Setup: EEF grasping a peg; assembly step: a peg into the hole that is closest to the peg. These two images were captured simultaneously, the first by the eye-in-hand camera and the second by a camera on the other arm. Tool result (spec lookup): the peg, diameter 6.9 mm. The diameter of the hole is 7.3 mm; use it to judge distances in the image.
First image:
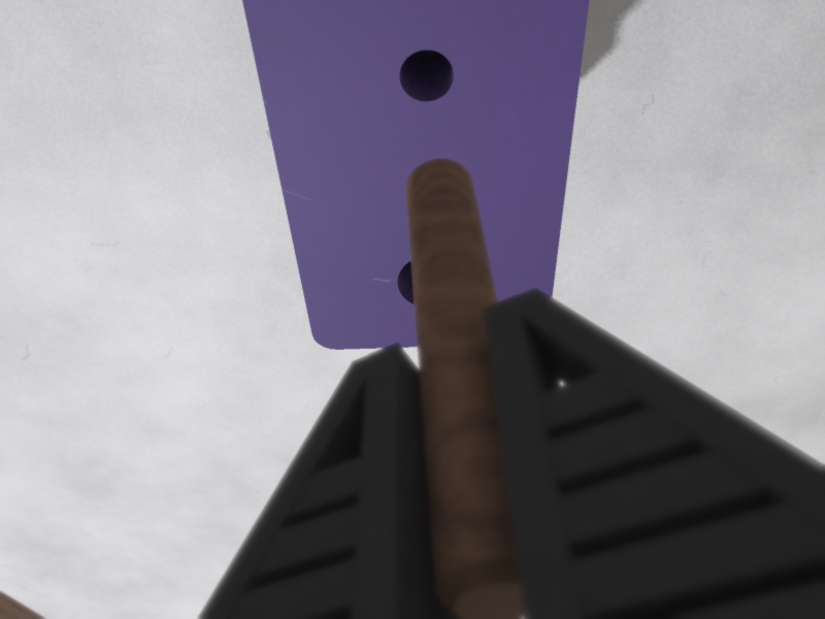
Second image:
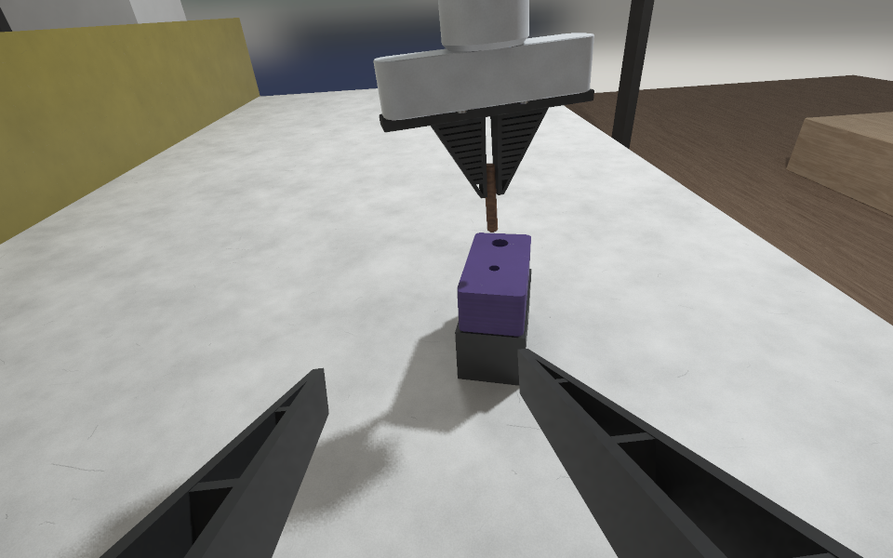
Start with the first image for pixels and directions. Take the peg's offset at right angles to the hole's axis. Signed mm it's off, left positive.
-0.9 mm
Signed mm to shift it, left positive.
0.9 mm
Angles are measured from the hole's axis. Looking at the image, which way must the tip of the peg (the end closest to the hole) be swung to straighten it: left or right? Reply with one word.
right
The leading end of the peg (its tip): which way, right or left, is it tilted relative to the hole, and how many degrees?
Left, 2.9°
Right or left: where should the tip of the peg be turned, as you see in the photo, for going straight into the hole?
right
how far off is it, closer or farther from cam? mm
closer, 2.1 mm
